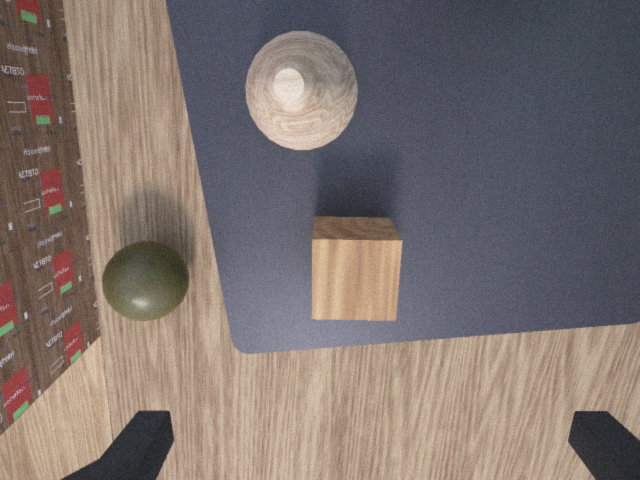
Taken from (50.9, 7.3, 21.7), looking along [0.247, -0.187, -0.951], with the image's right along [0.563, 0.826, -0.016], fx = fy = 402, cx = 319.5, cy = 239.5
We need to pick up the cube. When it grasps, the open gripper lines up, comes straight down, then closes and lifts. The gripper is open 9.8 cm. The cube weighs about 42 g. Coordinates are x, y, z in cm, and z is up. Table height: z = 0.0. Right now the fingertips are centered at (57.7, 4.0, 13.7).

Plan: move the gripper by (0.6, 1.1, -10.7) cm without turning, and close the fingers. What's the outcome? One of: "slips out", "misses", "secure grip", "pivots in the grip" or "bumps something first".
secure grip

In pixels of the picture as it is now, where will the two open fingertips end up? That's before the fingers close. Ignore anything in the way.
(274, 264) and (472, 263)

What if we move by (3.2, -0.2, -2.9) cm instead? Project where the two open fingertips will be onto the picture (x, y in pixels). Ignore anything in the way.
(261, 426) and (554, 426)

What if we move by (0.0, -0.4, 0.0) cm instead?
(161, 432) and (556, 433)

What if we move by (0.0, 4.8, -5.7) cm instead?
(330, 248) and (605, 246)

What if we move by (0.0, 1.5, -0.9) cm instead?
(229, 374) and (606, 374)

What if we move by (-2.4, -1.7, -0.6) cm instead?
(69, 375) and (454, 375)

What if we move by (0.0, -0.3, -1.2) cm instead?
(180, 399) and (537, 399)
